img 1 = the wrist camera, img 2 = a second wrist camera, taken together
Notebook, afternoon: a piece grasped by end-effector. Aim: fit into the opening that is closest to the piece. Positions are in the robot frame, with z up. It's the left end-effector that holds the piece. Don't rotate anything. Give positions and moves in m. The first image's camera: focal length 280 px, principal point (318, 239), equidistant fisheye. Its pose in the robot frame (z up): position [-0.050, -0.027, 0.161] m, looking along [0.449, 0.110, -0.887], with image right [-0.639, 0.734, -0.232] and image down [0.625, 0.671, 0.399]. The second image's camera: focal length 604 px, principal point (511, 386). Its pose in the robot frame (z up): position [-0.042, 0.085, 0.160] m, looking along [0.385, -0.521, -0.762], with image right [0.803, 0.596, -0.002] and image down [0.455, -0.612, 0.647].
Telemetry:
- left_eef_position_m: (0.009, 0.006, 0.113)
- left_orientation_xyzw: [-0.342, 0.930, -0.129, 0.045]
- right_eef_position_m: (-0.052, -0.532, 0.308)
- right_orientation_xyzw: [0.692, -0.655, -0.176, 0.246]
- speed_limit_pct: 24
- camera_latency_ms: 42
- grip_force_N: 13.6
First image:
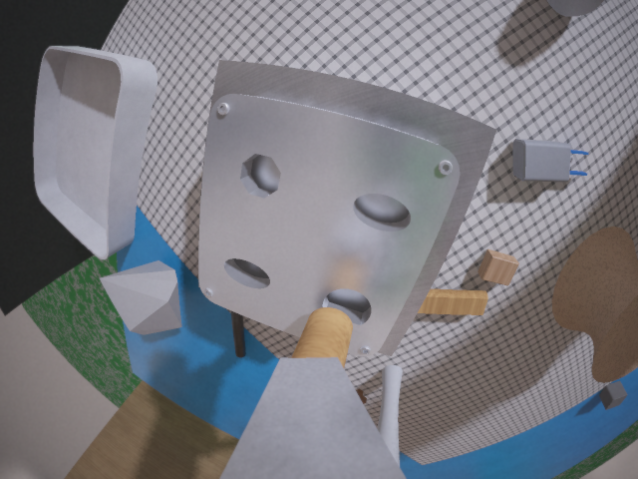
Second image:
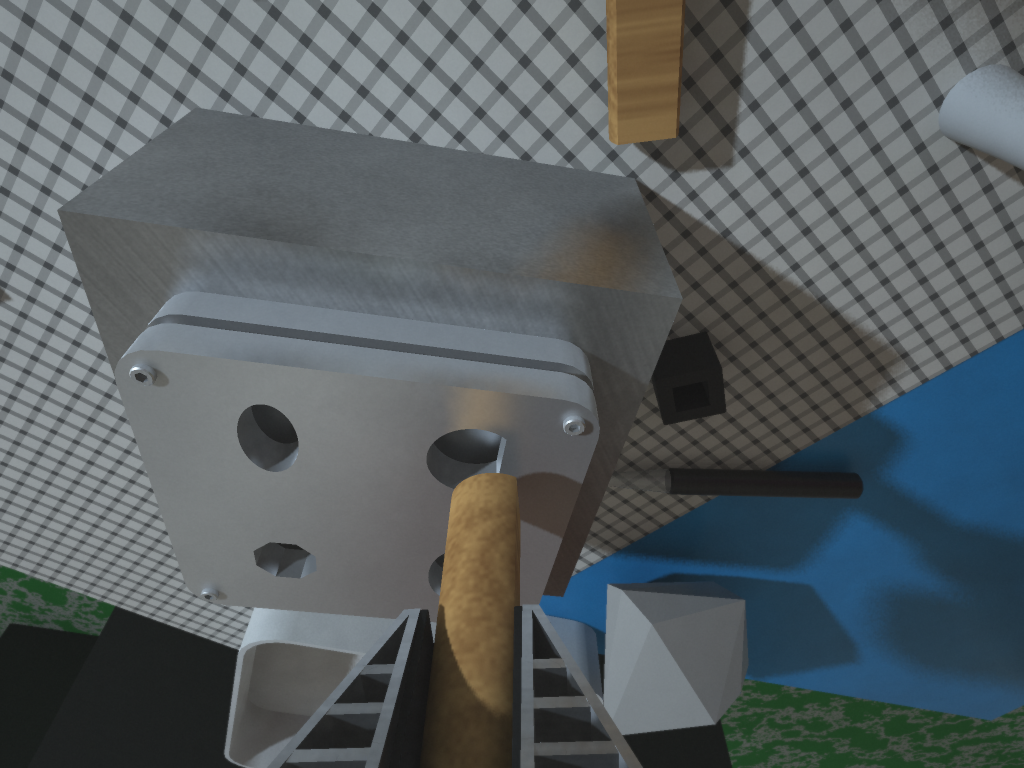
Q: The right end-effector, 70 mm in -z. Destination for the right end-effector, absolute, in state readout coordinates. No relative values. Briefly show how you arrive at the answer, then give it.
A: Now at (-0.052, -0.532, 0.308)
Move by (0.000, 0.000, -0.070)
x: -0.052 + 0.000 = -0.052
y: -0.532 + 0.000 = -0.532
z: 0.308 - 0.070 = 0.238
So: (-0.052, -0.532, 0.238)
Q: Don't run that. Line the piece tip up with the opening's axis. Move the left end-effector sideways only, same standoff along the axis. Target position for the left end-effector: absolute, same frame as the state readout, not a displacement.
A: (0.003, 0.007, 0.113)
